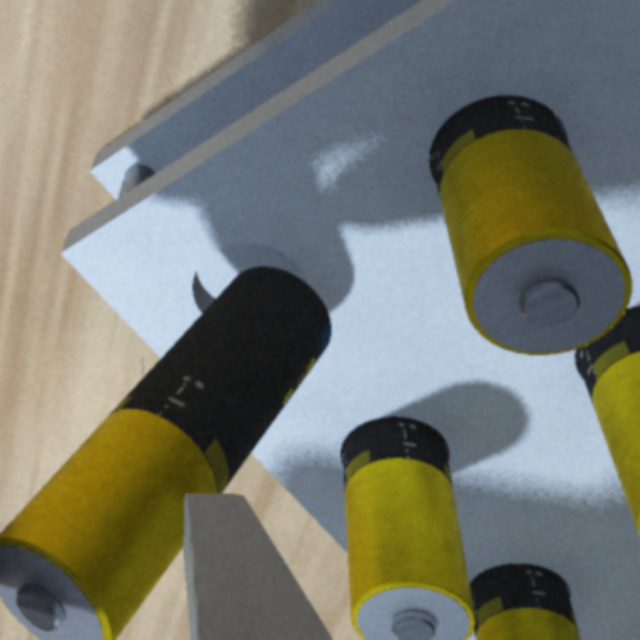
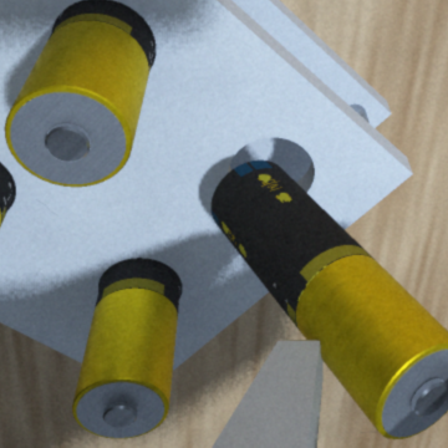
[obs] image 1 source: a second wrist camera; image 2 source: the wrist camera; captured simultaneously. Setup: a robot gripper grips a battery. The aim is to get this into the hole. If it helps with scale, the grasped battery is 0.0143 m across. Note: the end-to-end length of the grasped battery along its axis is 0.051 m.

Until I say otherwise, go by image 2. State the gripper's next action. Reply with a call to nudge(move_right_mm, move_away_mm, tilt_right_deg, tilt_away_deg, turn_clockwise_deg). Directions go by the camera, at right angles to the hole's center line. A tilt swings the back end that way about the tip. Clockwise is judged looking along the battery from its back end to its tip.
nudge(3.8, -0.9, -24, 3, 0)
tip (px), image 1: [279, 313]
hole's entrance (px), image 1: [249, 290]
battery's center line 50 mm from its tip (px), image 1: [43, 602]
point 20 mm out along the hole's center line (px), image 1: [242, 393]
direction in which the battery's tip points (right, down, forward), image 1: [0.56, -0.47, 0.68]
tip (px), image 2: [250, 196]
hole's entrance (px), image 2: [272, 174]
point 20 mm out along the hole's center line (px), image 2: [276, 247]
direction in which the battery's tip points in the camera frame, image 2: [-0.56, -0.43, 0.71]
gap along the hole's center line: 5 mm
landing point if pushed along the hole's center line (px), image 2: [249, 179]
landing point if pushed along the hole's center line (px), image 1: [279, 289]
